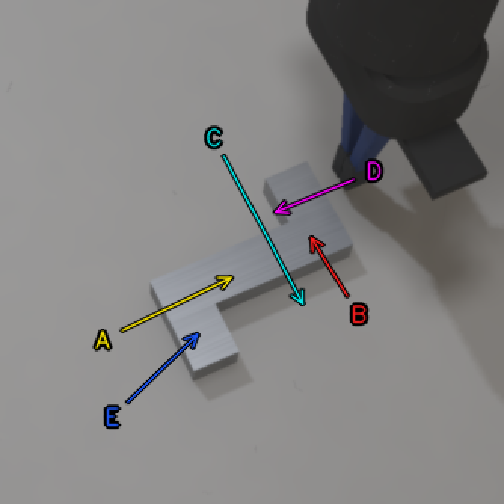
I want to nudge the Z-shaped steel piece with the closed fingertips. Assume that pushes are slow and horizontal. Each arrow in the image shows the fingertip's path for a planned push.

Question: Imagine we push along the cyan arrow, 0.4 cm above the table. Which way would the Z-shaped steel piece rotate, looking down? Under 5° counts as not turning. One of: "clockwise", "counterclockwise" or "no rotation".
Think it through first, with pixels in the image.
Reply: The push goes from (223, 156) to (302, 303).
In the image, it goes mostly down.
The center of mass is at (251, 268).
The push's line passes right of the center of mass.
Pushing down, right of the center of mass, turns it clockwise.
Answer: clockwise
